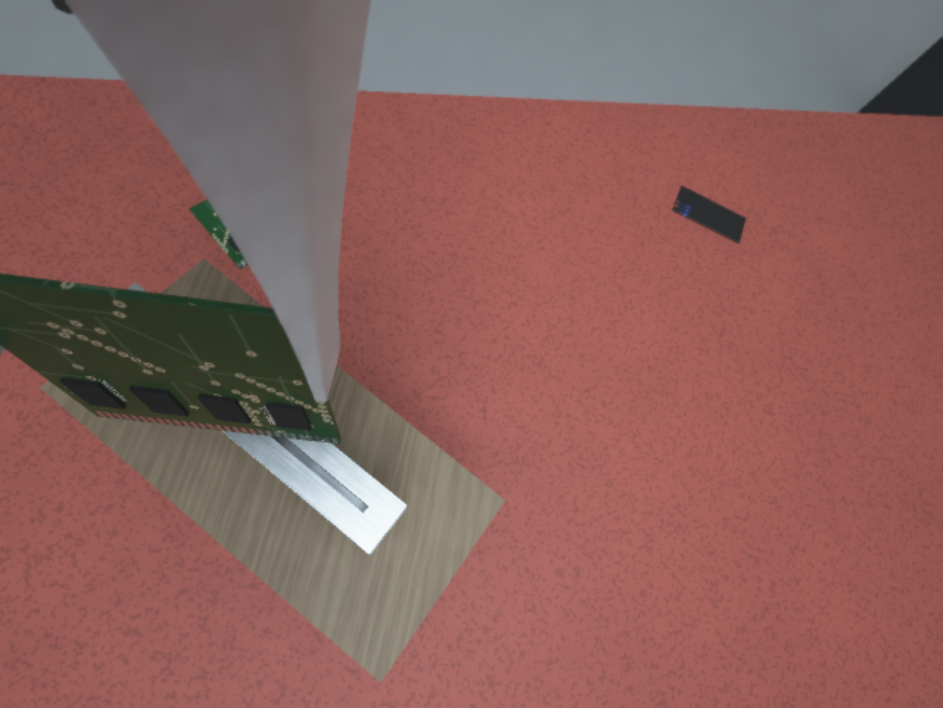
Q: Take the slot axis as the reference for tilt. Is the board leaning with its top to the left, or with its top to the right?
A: Top to the left
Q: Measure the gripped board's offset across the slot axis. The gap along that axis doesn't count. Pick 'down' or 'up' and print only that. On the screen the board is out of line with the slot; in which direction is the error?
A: up
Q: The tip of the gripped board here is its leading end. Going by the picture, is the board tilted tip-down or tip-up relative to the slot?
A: tip-down
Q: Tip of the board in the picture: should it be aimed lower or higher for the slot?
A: higher
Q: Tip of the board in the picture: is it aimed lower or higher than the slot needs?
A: lower
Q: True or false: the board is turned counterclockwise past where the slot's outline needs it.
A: True
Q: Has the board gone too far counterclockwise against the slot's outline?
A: Yes
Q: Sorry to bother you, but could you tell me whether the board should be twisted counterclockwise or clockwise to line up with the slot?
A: Clockwise
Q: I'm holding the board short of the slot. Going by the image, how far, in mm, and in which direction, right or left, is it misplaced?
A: 12.7 mm, left
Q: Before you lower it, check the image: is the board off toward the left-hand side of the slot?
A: Yes
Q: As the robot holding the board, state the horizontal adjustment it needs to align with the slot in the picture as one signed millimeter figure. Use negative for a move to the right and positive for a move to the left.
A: -12.7 mm
